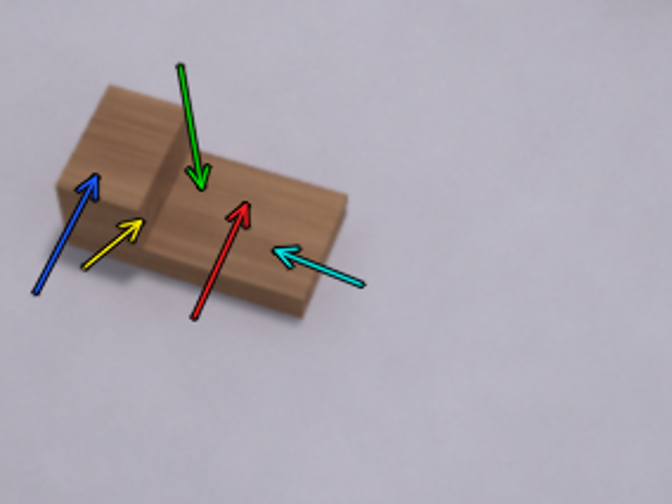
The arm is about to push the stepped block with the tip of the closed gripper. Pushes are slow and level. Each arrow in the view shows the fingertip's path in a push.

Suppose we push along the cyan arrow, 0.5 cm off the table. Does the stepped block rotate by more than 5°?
No.
